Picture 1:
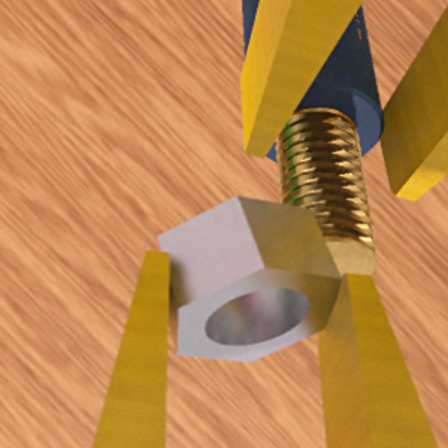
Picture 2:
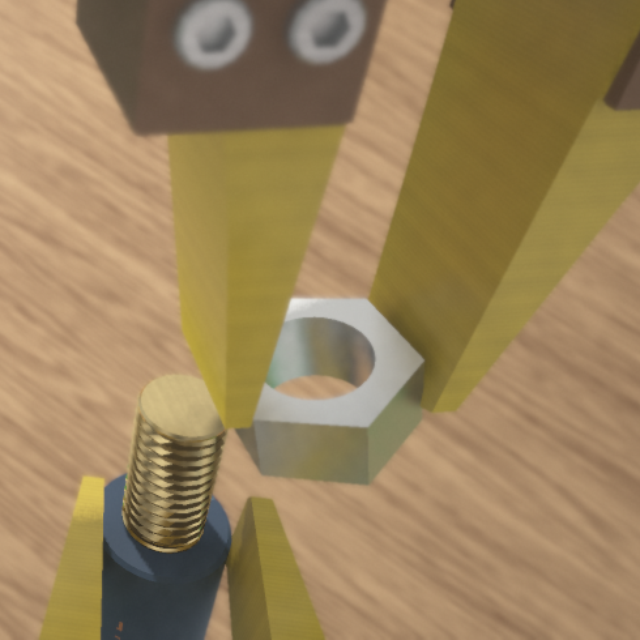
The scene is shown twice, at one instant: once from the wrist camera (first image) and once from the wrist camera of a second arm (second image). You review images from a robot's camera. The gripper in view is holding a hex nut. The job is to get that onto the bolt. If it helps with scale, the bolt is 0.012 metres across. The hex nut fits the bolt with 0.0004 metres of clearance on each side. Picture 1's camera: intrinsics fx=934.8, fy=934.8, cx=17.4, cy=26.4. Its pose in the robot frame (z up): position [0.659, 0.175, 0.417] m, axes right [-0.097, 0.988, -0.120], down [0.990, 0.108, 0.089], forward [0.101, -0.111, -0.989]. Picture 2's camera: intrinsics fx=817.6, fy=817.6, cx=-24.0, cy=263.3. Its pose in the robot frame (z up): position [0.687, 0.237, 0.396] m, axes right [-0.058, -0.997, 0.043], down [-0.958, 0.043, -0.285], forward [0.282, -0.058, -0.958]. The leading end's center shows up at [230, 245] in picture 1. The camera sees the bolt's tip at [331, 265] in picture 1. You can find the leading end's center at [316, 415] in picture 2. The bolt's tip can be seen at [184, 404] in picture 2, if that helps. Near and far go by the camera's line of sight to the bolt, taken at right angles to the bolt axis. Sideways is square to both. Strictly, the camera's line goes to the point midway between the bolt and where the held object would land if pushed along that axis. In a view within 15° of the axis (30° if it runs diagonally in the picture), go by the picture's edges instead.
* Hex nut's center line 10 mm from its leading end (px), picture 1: [256, 316]
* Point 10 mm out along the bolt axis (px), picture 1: [340, 335]
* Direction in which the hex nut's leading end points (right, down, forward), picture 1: [-0.14, -0.67, 0.73]
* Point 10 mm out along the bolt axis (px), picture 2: [195, 345]
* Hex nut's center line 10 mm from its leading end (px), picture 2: [312, 357]
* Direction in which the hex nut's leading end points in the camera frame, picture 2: [0.29, 0.76, 0.58]
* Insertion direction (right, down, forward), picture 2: [0.01, 0.81, 0.59]
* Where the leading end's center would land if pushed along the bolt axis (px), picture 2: [311, 431]
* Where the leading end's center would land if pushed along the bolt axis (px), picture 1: [230, 227]
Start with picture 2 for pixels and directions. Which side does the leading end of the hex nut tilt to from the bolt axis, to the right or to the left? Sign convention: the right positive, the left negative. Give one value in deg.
14
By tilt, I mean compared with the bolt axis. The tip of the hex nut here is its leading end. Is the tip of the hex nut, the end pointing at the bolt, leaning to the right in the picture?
Yes
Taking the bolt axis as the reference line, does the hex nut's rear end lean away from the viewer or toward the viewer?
Toward
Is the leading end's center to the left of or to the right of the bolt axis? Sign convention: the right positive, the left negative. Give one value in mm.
15.2
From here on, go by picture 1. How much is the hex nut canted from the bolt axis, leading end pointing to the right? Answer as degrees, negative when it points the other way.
-16
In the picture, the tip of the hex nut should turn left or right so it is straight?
right
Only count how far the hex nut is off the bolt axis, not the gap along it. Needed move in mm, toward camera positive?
-8.9 mm
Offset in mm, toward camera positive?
8.9 mm
